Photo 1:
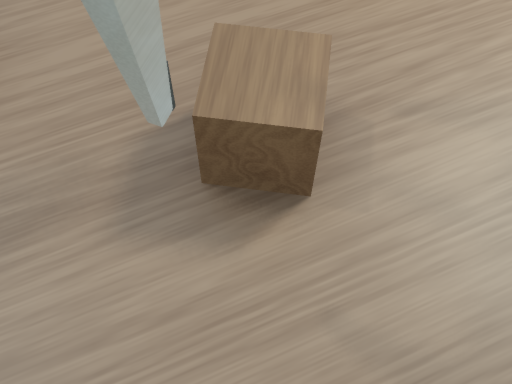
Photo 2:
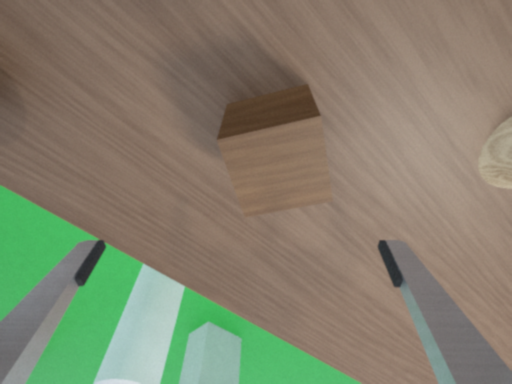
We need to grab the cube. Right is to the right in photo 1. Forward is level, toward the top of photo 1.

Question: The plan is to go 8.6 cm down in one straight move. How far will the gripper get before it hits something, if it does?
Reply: All the way
